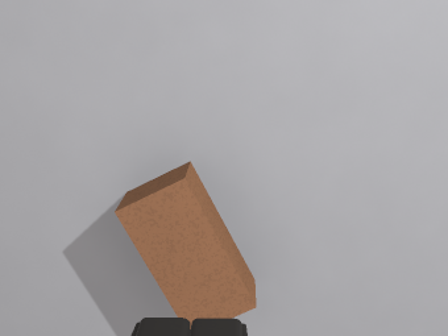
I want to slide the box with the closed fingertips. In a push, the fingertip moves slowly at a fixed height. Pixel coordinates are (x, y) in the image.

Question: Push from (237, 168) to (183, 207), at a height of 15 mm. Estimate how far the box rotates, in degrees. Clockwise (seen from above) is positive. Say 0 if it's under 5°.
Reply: -28

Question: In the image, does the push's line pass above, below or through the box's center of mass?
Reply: Above it

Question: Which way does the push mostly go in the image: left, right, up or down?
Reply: left
